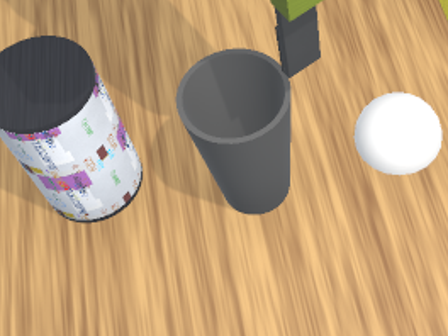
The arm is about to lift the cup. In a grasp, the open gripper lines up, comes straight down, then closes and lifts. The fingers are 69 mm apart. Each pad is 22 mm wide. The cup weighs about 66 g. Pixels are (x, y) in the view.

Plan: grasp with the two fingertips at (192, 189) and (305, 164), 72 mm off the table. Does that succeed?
No
